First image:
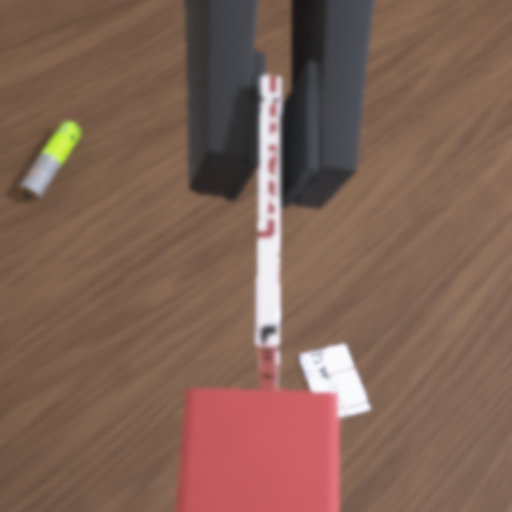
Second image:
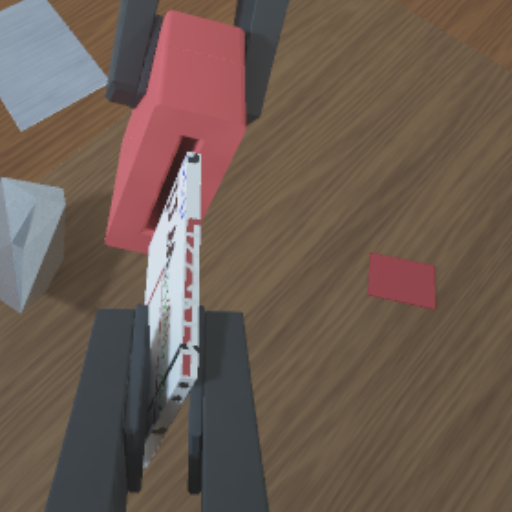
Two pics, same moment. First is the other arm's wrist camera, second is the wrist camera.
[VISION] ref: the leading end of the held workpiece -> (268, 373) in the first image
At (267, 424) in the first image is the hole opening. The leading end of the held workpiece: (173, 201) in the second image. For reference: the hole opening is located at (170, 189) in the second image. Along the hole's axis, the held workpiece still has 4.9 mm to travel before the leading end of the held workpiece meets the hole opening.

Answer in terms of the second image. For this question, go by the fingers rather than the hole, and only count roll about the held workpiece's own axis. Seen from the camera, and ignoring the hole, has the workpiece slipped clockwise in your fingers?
Yes

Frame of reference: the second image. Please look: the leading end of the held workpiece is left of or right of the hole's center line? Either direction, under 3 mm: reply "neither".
neither

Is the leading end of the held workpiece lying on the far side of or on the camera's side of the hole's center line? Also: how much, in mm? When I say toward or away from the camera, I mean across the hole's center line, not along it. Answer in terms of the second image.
3 mm to the camera's side

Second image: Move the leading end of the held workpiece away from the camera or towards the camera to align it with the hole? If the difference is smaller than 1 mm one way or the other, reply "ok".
away

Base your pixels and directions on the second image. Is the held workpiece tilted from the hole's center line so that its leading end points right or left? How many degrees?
1° left
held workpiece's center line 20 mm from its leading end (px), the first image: (270, 209)
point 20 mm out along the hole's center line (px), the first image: (274, 257)
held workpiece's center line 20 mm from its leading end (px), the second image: (167, 326)
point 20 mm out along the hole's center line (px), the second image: (160, 304)
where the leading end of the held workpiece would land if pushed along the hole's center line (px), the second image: (175, 176)
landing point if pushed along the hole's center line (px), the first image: (266, 418)

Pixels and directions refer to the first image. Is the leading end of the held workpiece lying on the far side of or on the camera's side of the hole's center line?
camera's side

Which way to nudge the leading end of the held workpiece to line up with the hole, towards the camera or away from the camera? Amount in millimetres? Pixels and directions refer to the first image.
3 mm away
